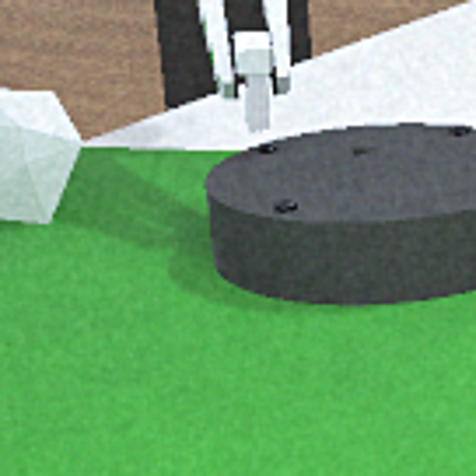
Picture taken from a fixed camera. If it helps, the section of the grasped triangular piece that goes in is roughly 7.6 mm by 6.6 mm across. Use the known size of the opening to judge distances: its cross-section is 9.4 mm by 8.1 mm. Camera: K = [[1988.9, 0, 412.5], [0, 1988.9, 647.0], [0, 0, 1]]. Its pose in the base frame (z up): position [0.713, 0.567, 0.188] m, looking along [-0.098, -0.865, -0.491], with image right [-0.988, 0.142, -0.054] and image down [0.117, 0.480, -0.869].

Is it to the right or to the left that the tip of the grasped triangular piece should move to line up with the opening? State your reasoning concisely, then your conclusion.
Lower end at (255, 129), opening at (361, 151)
Gap along the axis ≈ 6.5 mm
Pushed straight in, it lands at (257, 150)
Its miss has a component of 103.1 px to the left
Scale that way ≈ 3.29 px/mm
Offset = 103.1 / 3.29 = 31.3 mm
=> right
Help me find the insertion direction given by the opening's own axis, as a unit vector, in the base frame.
[0.00, 0.00, -1.00]
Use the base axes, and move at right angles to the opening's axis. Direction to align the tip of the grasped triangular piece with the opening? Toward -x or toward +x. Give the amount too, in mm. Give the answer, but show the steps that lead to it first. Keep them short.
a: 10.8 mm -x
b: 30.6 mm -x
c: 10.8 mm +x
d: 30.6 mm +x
Move to the right ≈ 31.4 mm, along [-1.00, 0.08, 0.00]
Move further from the camera ≈ -9.4 mm, along [-0.08, -1.00, 0.00]
x: 31.4 × -1.0 + -9.4 × -0.08 = -30.6 mm
=> b
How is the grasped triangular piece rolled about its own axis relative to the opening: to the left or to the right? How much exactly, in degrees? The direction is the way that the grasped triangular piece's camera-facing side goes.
Unclear from this view: somewhere between 22° left and 43° right. I'd look again from closer, or from another side.
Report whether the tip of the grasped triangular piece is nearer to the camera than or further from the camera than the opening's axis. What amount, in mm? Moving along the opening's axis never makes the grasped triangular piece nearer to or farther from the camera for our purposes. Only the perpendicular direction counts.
Can't tell exactly from this view: somewhere between 0.0 mm and 16.0 mm further. A closer look or another angle would help.
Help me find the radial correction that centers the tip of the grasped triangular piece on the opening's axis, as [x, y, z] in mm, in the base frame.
[-30.6, 11.7, 0.0]
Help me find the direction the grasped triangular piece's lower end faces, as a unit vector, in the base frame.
[0.04, -0.24, -0.97]
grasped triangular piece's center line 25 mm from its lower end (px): (252, 52)
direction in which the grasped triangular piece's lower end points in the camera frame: [-0.02, 0.73, 0.68]
